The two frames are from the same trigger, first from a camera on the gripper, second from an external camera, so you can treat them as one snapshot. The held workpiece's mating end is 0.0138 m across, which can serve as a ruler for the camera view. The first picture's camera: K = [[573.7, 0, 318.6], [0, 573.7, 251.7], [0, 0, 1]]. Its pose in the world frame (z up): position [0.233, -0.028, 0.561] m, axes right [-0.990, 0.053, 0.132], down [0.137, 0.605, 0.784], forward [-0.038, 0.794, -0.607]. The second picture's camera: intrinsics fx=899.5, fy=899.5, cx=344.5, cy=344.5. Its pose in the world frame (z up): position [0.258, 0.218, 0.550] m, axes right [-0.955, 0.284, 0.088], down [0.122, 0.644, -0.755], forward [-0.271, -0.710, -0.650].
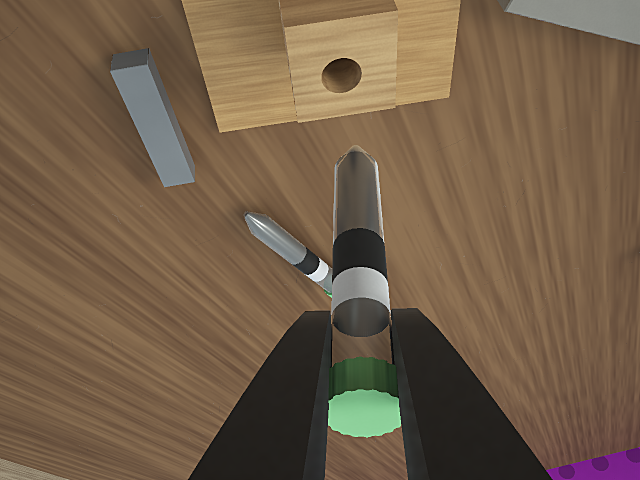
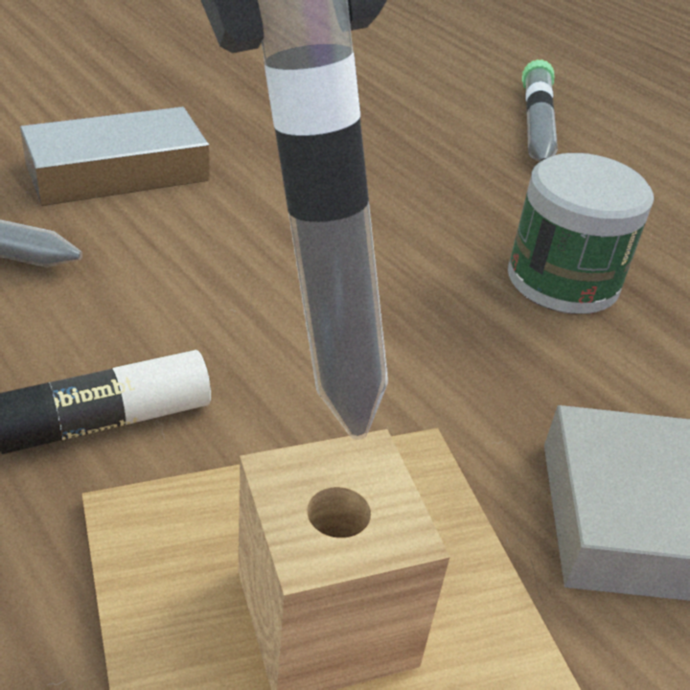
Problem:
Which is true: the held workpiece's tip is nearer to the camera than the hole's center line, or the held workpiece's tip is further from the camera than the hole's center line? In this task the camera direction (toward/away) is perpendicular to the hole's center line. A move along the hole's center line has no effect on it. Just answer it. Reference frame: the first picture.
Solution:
further
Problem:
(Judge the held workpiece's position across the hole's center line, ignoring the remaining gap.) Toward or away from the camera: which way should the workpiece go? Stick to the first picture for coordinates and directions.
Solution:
Toward the camera
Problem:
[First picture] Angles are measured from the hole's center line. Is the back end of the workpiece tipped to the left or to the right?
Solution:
left
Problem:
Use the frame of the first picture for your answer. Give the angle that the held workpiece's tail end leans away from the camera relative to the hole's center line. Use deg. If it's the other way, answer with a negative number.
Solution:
-13
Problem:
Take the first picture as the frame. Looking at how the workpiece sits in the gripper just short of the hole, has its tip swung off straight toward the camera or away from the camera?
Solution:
Its tip has swung 13° away from the camera.
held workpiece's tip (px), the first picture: (355, 149)
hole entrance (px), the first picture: (341, 76)
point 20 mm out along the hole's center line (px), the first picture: (350, 111)
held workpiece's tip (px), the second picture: (358, 434)
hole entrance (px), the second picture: (339, 511)
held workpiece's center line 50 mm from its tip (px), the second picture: (327, 202)
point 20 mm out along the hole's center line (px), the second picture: (346, 452)
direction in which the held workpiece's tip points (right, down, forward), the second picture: [0.11, 0.84, 0.53]
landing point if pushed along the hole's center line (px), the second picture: (344, 533)
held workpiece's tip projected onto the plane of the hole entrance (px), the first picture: (340, 90)
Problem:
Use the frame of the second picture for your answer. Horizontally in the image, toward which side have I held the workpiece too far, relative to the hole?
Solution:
The right.
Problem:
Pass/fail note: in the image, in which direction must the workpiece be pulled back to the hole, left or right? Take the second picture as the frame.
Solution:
Left
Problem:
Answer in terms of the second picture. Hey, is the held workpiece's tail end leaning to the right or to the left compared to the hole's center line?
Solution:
left
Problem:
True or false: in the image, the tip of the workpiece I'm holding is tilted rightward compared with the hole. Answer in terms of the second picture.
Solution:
True
